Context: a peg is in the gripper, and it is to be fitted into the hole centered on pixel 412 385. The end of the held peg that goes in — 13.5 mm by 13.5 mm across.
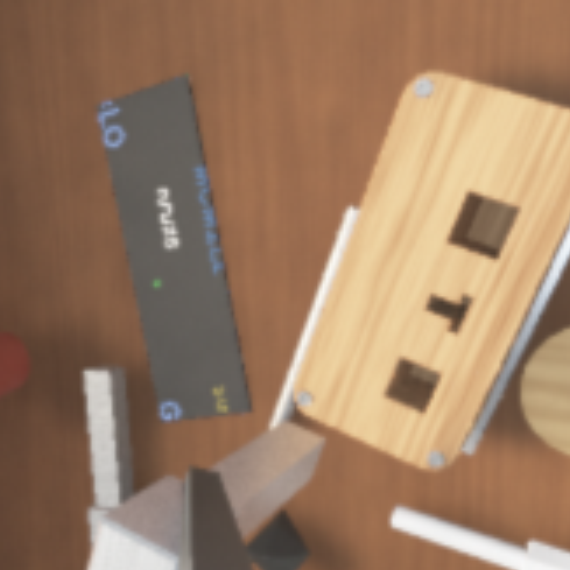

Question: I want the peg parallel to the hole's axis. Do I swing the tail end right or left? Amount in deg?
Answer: right, 1 degree
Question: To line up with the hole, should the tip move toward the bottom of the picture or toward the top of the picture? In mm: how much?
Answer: up, 15 mm
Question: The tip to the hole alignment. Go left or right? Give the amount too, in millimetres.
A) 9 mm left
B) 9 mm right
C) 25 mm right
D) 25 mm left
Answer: C
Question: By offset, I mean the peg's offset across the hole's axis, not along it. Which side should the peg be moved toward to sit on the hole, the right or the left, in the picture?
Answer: right
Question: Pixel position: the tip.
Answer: (297, 449)
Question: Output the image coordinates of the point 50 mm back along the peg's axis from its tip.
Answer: (227, 503)
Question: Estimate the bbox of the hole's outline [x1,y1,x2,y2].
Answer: [383, 357, 442, 414]
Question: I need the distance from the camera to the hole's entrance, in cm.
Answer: 26.7 cm
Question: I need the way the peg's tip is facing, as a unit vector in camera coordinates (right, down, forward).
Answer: [0.46, -0.22, 0.86]
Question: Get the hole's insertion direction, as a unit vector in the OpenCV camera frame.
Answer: [0.45, -0.22, 0.86]
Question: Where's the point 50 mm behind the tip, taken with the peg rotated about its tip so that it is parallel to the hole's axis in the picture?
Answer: (229, 502)
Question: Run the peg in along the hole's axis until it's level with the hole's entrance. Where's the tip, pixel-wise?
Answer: (333, 420)
